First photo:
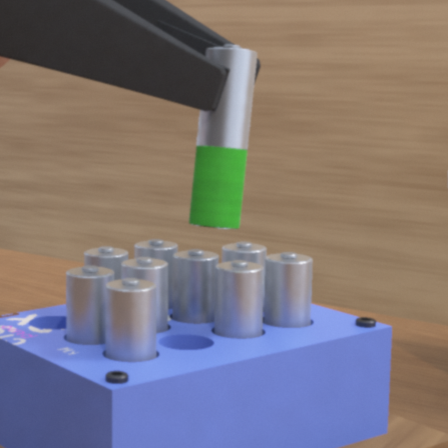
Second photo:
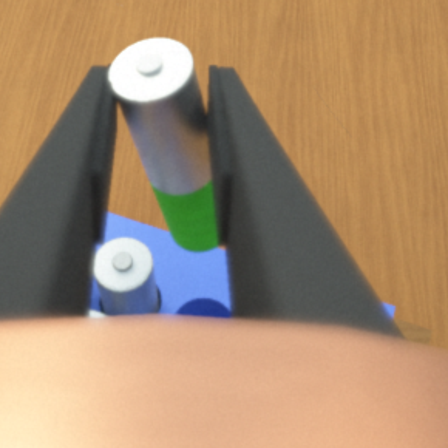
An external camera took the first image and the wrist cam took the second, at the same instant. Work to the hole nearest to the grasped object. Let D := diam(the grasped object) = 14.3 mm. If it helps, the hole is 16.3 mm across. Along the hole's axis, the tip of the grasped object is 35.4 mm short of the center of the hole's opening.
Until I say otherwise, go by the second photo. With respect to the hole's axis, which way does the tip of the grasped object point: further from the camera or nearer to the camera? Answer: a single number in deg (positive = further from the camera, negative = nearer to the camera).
-1
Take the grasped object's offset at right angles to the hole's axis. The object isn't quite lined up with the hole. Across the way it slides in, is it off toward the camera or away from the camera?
away
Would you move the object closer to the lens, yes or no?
Yes
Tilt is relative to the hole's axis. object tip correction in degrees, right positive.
-9
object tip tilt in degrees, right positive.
9
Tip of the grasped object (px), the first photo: (213, 226)
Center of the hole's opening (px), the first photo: (186, 342)
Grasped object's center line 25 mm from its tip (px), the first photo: (222, 138)
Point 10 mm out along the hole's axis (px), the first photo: (186, 309)
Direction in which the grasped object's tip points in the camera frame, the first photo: [-0.09, 0.99, 0.06]
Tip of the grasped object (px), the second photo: (201, 224)
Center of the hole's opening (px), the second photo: (203, 327)
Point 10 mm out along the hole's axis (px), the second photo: (203, 310)
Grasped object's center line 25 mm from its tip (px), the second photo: (179, 156)
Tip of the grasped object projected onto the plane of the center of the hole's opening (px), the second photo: (203, 296)
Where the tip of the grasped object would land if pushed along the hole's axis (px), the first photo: (212, 346)
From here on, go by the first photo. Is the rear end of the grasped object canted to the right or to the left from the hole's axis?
Right
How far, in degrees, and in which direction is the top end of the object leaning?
5° to the right
